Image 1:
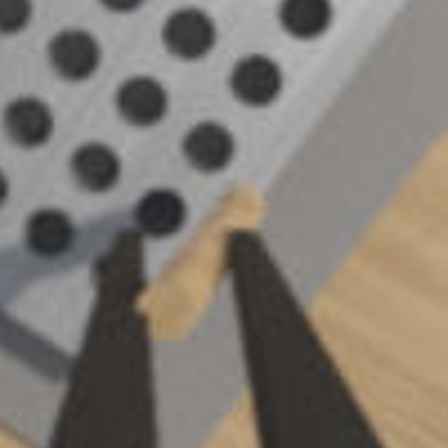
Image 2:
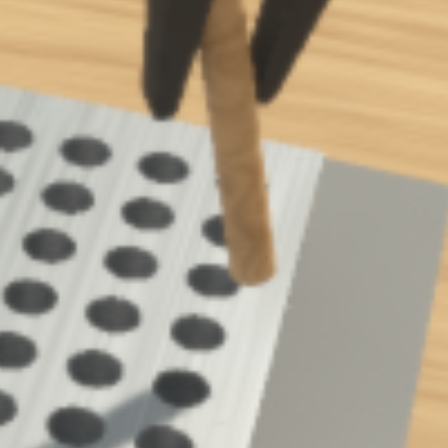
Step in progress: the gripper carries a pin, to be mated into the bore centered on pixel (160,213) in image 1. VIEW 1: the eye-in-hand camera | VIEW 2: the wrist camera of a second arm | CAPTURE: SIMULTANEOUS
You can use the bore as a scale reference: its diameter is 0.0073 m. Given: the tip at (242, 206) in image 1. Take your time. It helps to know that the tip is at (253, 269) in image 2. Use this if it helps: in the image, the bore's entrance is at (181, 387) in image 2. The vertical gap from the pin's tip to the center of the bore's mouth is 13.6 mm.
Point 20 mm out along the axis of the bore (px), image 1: (167, 251)
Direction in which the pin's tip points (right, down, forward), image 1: [0.25, -0.25, 0.94]
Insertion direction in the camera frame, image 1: [0.00, -0.28, 0.96]
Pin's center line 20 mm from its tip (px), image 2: (237, 148)
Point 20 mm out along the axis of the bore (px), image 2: (201, 263)
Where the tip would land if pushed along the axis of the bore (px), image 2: (238, 352)
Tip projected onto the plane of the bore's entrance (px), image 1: (233, 182)
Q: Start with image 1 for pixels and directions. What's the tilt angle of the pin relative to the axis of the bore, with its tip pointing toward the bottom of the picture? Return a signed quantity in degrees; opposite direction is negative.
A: 1
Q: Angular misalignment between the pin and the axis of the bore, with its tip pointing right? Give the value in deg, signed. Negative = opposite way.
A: 14
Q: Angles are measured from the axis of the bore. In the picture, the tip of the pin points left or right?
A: right
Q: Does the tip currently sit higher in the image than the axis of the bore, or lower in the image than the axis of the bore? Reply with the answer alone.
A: Higher
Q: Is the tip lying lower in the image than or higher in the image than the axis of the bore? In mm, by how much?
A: Higher, 4 mm
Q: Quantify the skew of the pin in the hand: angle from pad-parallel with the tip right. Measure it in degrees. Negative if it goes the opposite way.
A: 14
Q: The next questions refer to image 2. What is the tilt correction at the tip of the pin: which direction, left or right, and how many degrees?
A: Left, 13°
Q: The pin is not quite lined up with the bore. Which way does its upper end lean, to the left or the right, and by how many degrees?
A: To the left, 13°
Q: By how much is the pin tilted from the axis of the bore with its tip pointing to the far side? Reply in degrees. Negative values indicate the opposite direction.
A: 7
